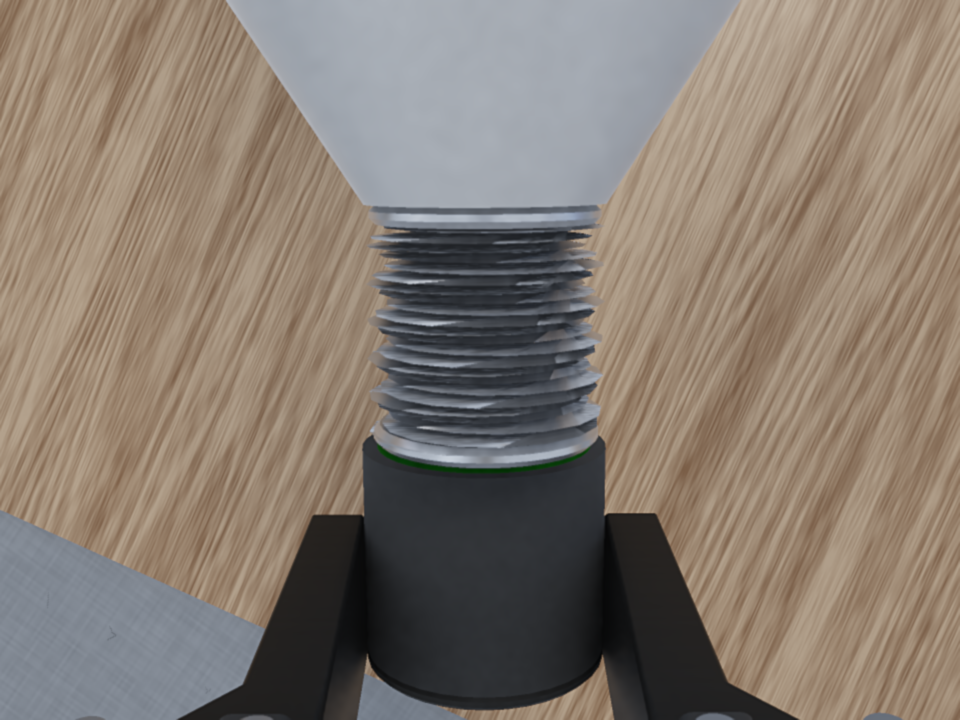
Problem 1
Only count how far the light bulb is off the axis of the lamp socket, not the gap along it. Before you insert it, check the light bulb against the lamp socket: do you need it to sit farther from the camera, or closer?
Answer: Farther
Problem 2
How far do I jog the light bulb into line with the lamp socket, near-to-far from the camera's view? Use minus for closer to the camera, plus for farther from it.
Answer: +16.7 mm
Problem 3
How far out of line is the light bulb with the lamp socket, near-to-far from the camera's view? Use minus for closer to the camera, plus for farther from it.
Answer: -16.7 mm
